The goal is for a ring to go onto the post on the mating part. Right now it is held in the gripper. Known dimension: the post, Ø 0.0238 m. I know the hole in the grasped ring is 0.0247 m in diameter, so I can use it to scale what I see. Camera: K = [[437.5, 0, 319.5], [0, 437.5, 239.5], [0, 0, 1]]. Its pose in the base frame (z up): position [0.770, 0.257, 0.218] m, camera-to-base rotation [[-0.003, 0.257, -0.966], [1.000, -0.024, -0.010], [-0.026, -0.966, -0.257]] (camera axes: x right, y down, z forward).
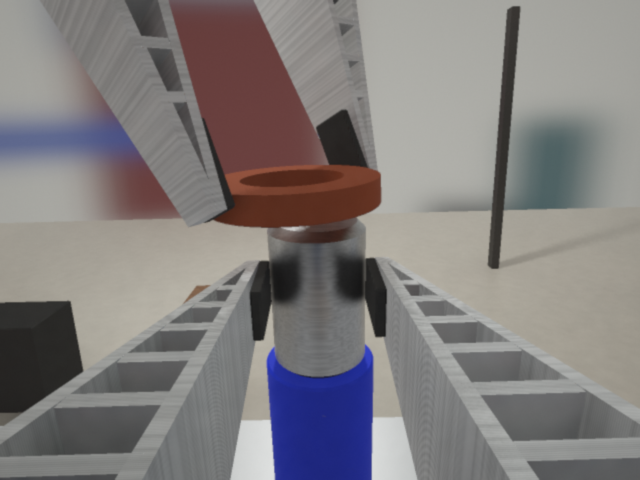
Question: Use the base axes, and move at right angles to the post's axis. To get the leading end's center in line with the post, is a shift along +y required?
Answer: Yes

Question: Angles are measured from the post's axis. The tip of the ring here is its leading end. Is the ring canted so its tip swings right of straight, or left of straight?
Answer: Right

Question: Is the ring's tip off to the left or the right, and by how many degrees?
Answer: The right, 2°

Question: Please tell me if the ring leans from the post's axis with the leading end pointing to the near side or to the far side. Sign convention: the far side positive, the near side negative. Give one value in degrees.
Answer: -1

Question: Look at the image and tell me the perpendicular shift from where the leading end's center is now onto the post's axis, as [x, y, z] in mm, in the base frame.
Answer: [1.0, 5.2, -0.1]

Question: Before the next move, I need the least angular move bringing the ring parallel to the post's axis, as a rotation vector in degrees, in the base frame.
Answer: [-2, 1, 0]

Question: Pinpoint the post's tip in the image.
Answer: (316, 220)

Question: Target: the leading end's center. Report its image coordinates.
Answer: (294, 204)

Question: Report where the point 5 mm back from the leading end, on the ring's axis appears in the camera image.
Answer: (292, 183)

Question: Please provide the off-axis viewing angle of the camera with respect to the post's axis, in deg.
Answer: 75

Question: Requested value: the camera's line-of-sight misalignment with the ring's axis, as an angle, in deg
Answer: 78

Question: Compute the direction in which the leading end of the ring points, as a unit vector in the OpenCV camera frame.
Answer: [0.05, 0.95, 0.30]

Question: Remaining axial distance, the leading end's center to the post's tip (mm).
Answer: 4 mm

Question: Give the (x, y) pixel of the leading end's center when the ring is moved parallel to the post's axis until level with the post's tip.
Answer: (294, 219)

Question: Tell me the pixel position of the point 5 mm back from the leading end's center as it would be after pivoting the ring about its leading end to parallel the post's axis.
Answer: (293, 183)
